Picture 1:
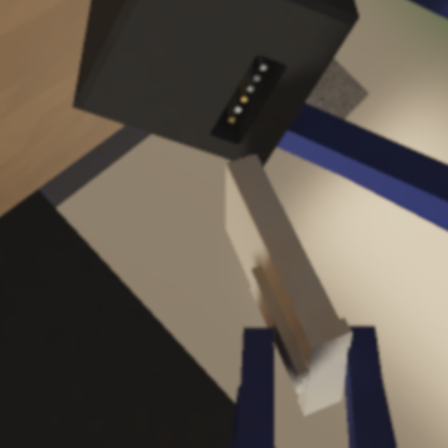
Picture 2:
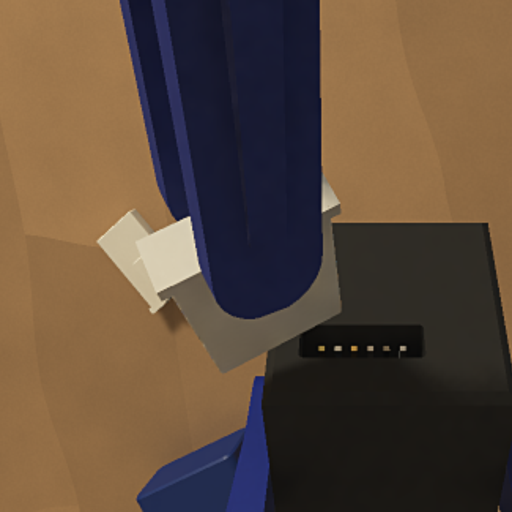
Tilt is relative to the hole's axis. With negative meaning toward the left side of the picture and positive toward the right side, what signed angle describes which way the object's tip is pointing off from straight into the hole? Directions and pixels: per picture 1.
-18°
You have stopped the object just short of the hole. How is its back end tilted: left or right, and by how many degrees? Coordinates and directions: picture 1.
Right, 18°
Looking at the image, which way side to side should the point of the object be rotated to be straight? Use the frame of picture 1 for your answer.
Right
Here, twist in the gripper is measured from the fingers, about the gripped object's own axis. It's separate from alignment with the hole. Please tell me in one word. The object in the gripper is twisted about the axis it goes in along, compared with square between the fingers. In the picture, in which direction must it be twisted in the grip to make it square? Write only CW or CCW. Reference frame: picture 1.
CCW
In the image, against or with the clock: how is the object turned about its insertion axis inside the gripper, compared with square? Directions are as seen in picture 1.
with the clock
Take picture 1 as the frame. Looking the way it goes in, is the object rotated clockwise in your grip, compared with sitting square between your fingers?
Yes
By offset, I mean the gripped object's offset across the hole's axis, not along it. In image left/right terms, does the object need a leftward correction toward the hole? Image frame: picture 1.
No
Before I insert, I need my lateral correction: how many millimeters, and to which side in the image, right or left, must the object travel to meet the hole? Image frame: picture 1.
2 mm, right
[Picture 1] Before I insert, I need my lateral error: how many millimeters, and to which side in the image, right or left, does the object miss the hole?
2 mm, left
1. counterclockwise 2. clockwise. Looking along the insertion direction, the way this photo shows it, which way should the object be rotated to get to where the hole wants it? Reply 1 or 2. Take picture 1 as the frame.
2
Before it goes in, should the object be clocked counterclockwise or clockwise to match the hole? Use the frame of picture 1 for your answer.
clockwise
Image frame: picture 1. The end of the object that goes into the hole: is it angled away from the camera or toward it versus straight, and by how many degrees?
Toward the camera, 11°
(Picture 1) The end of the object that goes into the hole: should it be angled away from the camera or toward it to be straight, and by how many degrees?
Away from the camera, 11°
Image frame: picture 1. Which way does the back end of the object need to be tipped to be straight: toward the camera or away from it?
The back end needs to be tipped toward the camera.
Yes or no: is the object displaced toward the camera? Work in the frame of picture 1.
No
